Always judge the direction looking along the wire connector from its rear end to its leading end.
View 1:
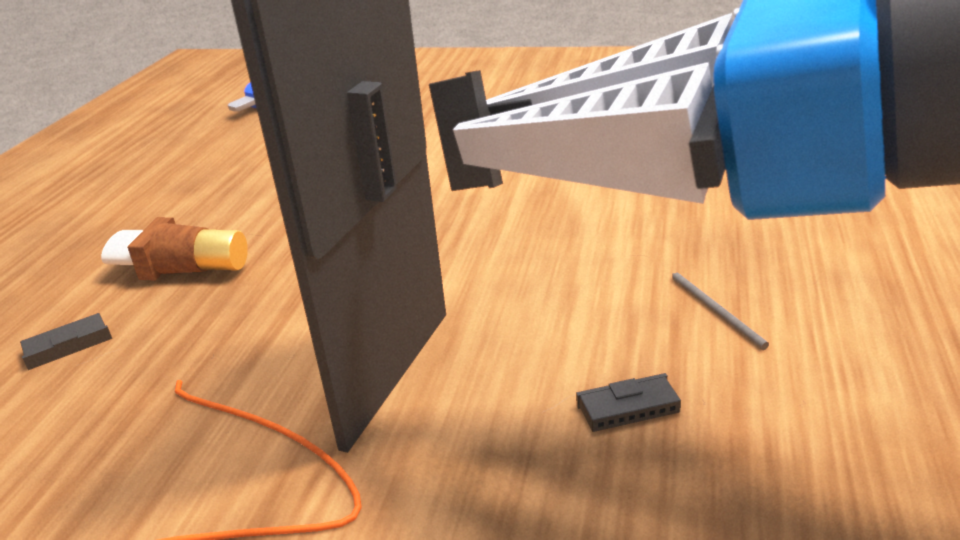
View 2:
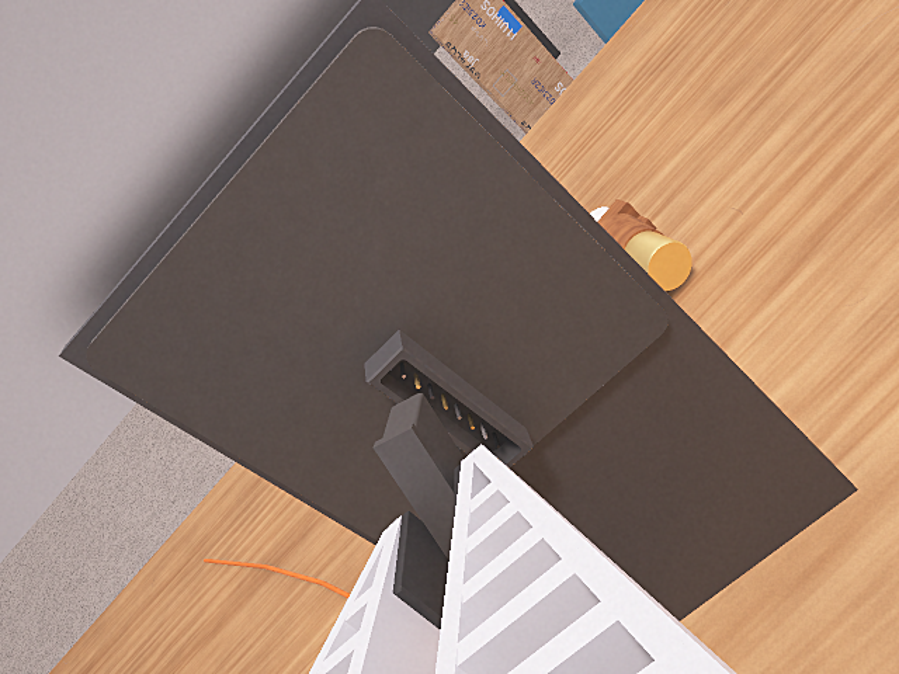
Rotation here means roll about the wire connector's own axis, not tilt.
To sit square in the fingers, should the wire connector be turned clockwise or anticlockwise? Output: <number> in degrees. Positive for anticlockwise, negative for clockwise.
16

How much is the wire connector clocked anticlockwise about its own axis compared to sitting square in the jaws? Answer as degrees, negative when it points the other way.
-16
